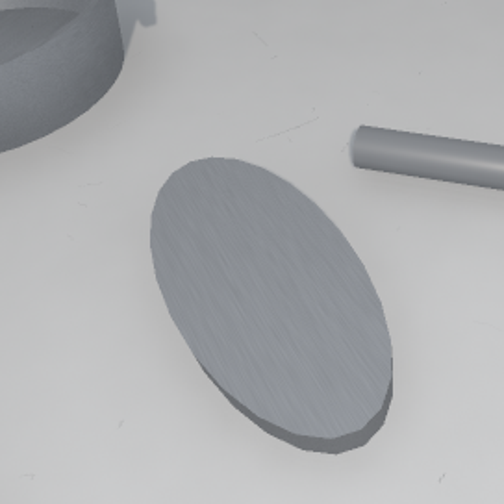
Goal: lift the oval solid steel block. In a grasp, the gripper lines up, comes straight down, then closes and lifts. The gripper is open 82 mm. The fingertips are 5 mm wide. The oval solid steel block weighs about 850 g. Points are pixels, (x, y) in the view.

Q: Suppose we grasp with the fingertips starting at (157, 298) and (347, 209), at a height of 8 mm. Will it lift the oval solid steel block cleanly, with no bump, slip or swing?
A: Yes
